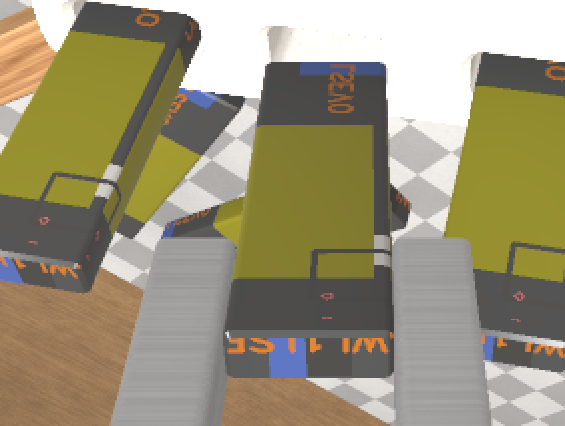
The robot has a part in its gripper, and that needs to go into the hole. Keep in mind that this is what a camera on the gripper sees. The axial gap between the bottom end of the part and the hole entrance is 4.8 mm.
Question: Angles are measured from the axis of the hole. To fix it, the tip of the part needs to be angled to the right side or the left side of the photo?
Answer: It needs to be angled to the right side.
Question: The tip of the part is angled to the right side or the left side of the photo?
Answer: It is angled to the left side.
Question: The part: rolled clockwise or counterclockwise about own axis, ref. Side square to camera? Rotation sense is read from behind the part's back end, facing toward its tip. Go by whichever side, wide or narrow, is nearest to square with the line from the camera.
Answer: counterclockwise
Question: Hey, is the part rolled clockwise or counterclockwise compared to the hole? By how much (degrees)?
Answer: 0°
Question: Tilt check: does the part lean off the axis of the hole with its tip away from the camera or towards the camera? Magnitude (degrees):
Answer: away, 19°
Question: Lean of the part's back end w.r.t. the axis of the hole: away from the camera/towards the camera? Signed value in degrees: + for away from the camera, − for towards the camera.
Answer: -19
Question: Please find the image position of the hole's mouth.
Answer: [331, 61]
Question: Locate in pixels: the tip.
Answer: [326, 80]
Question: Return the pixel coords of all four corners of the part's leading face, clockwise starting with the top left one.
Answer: [268, 63], [382, 63], [382, 97], [270, 97]
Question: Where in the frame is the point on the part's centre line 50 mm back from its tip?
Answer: [316, 244]
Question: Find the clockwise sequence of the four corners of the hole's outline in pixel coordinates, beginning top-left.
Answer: [262, 29], [398, 47], [398, 93], [269, 75]
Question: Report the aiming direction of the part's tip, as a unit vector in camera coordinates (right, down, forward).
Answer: [-0.01, -0.59, 0.81]
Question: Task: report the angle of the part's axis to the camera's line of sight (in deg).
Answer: 29°
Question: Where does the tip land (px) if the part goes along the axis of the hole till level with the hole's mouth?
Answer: [331, 63]
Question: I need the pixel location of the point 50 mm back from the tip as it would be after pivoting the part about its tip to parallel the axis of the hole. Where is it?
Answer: [253, 300]
